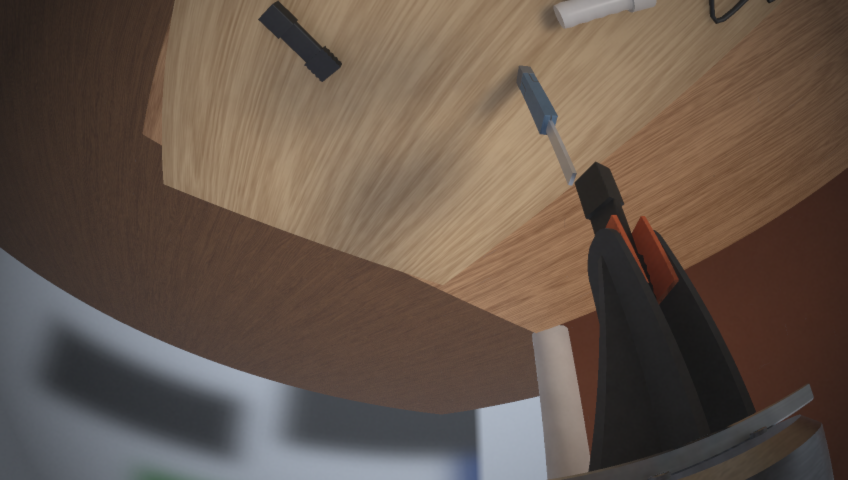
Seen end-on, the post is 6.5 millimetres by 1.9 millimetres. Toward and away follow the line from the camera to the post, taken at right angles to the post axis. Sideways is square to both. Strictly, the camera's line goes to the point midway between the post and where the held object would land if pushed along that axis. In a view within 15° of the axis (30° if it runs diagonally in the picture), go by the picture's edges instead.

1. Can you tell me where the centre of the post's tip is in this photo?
x=572, y=179
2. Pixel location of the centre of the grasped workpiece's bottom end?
x=591, y=175
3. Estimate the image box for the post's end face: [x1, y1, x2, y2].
[568, 173, 576, 185]
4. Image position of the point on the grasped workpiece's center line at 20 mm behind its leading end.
x=606, y=216
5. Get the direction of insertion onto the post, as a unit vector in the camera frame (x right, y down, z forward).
[0.00, -0.79, 0.61]
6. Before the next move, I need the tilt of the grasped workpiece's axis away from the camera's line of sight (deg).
50.0°
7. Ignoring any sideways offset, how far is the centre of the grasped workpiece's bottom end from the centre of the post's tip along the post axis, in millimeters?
1.8 mm
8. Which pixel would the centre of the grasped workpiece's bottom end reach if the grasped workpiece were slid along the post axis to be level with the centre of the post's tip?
x=590, y=172
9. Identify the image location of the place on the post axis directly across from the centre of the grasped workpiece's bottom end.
x=573, y=182
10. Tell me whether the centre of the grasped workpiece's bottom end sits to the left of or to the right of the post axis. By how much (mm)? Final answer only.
right, 7.9 mm
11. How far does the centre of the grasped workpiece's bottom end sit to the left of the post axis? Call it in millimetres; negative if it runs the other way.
-7.9
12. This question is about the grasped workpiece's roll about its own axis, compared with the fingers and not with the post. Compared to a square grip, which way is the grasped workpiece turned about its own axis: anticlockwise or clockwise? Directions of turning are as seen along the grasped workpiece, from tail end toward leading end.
clockwise
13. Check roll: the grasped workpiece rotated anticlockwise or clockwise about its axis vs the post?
clockwise
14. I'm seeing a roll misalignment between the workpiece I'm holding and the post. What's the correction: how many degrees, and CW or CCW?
21.7° CCW
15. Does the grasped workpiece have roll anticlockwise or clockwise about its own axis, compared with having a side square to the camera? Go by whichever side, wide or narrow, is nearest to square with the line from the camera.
anticlockwise
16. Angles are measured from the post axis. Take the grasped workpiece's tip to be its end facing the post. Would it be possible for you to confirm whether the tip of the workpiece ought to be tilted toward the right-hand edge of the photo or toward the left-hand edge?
It ought to be tilted toward the left-hand edge.
